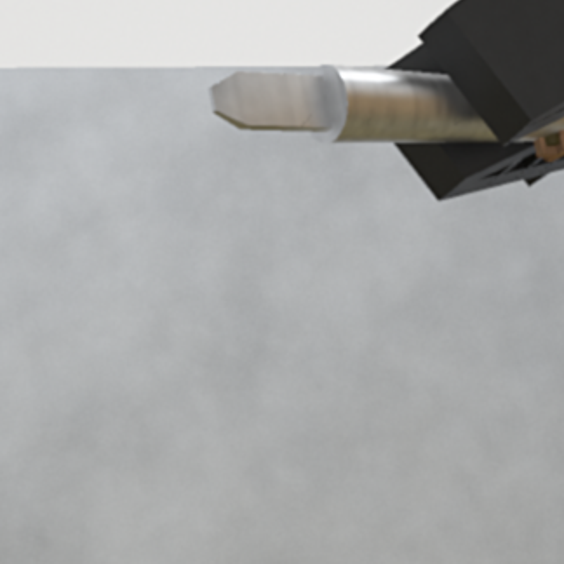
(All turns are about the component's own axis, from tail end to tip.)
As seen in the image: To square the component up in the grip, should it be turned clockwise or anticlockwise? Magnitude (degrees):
12 deg anticlockwise
